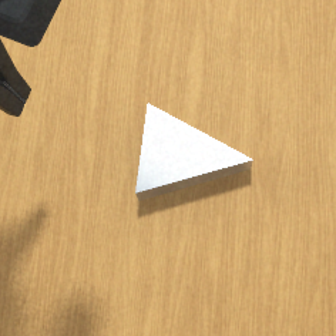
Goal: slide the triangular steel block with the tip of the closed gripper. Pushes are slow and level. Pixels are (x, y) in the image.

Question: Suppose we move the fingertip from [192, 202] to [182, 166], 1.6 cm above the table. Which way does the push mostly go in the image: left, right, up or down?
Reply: up

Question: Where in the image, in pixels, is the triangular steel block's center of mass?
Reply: [179, 156]

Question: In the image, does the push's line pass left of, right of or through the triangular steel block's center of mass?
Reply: Through it

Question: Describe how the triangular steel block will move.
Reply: It slides along with almost no turn.
